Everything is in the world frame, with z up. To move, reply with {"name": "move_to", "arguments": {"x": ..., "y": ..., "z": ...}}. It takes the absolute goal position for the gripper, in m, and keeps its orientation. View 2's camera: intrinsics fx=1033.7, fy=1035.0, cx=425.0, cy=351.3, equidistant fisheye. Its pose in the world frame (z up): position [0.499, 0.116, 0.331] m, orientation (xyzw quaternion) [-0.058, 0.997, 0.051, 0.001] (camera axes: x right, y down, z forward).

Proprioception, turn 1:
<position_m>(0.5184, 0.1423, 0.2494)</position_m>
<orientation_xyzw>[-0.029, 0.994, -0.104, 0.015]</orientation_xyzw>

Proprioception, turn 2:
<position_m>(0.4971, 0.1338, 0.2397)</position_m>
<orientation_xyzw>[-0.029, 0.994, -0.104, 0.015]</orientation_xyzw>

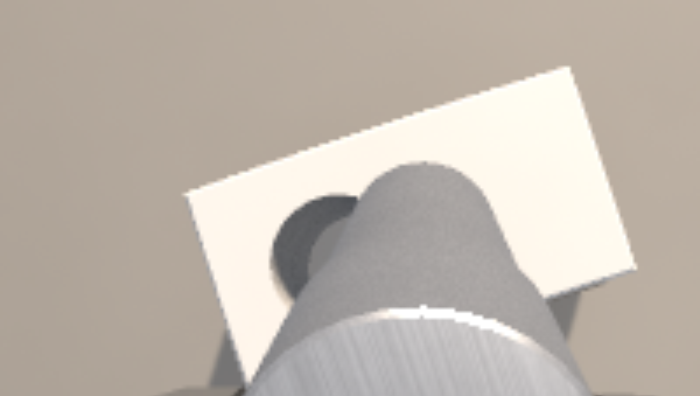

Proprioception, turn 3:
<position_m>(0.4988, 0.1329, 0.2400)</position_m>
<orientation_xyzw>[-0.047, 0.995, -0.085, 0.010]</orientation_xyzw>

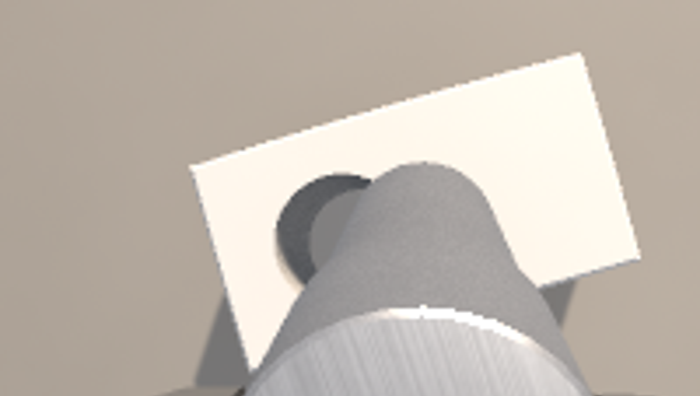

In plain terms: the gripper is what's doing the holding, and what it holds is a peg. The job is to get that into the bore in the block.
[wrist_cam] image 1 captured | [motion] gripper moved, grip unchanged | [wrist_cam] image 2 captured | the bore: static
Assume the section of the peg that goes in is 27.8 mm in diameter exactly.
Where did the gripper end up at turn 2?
(0.4971, 0.1338, 0.2397)
